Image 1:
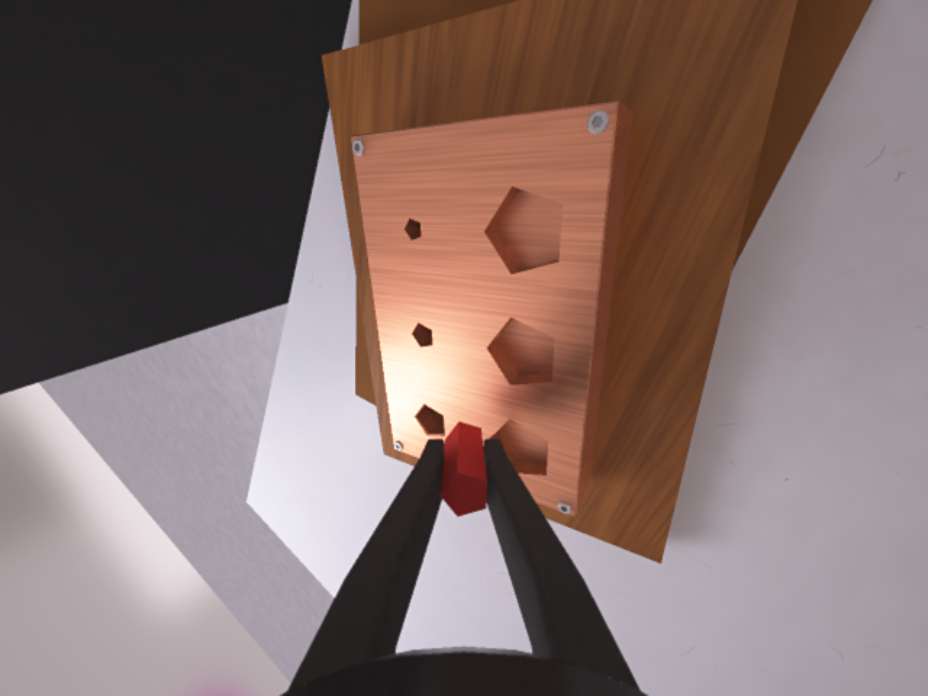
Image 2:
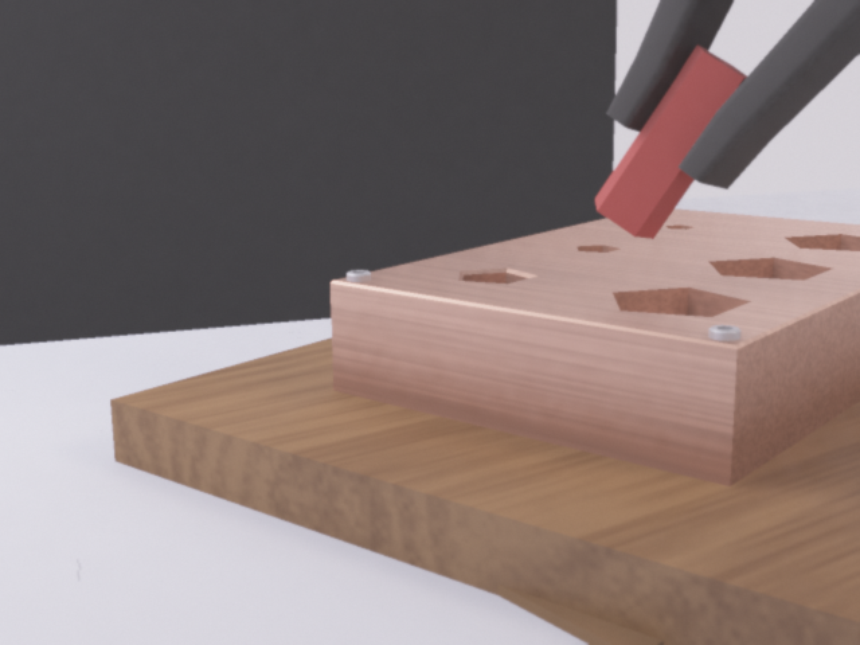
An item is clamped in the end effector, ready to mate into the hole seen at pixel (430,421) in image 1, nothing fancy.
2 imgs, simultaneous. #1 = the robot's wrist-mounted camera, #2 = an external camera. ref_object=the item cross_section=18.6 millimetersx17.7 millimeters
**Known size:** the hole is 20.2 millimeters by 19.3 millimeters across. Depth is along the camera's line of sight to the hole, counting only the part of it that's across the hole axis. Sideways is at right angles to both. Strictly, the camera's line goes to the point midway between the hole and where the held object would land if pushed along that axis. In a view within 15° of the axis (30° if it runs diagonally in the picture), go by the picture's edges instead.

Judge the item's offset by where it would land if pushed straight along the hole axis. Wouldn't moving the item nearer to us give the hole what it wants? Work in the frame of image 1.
No
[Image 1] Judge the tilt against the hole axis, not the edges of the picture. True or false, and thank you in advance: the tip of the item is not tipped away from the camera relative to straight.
False
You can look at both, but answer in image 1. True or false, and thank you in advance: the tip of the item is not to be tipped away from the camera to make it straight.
True
